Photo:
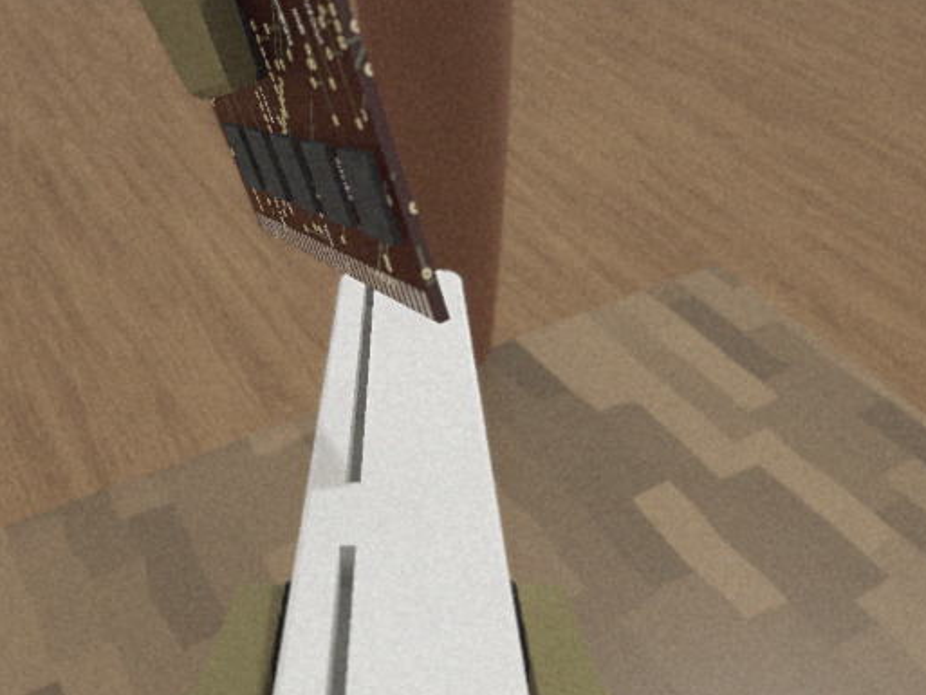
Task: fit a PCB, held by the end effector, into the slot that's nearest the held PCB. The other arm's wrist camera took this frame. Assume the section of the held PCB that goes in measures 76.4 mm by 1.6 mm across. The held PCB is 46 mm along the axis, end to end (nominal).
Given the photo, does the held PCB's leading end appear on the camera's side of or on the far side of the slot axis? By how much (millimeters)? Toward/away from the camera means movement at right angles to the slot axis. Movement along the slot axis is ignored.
camera's side, 1 mm

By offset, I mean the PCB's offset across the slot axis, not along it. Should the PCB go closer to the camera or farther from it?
Farther

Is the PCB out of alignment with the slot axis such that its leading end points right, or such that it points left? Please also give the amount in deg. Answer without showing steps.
right, 18°

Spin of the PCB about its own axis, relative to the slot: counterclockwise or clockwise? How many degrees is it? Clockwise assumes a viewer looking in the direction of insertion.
counterclockwise, 25°

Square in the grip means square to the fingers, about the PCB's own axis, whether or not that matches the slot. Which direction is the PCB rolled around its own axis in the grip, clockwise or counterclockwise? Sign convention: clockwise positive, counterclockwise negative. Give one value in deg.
28

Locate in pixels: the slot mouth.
(363, 357)

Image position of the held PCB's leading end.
(335, 265)

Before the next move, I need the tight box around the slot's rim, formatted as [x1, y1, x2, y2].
[345, 279, 375, 477]

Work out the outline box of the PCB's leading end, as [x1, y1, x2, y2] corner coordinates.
[264, 228, 445, 322]

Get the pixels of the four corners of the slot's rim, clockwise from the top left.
(364, 279), (375, 279), (361, 477), (345, 477)

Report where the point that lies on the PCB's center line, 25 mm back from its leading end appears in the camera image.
(275, 103)

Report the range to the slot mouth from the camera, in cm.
15.5 cm

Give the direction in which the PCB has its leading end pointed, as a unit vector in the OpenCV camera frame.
[0.31, 0.83, 0.46]

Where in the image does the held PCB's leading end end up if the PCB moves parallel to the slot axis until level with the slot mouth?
(338, 361)

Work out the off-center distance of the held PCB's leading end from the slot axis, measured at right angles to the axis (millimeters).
4 mm
